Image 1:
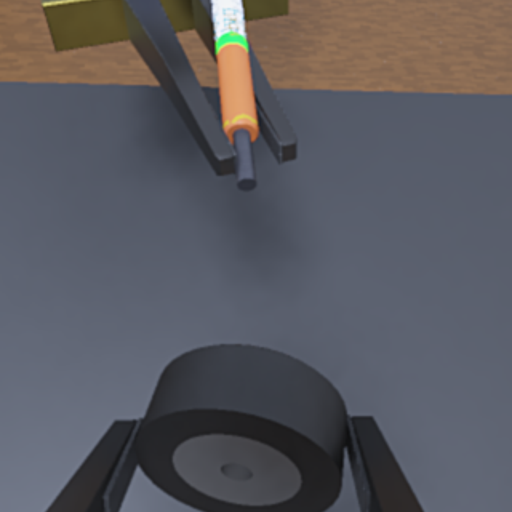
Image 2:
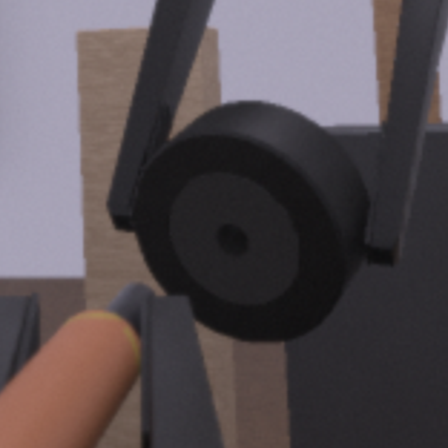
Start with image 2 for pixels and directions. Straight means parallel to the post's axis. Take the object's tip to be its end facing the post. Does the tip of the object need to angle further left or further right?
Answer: Further right
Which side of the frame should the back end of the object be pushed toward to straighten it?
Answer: Left
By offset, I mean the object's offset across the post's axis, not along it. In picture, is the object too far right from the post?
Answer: Yes
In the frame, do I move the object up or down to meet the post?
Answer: up
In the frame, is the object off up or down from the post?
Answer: down
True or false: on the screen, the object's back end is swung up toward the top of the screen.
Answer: True
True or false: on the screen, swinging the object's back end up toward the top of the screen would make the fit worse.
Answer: True
